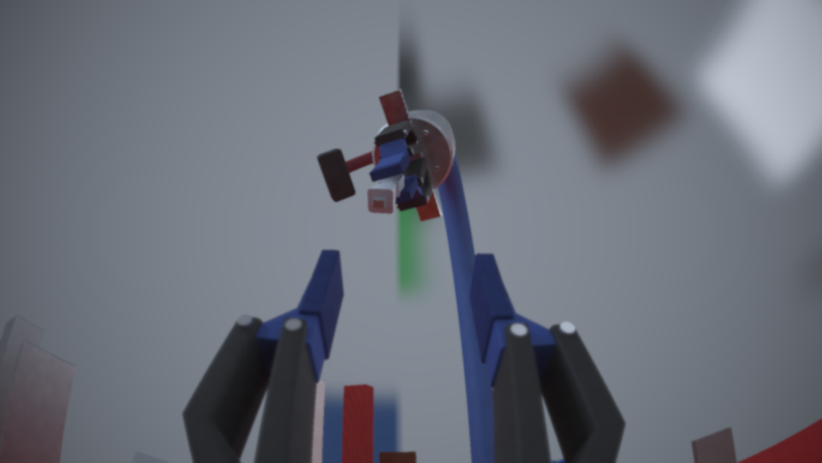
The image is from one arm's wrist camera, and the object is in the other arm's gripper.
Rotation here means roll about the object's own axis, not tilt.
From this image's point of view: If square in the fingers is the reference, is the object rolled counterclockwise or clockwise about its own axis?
clockwise
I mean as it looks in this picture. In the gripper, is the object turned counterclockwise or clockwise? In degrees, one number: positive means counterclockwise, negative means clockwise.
-19
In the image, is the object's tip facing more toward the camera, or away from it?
toward
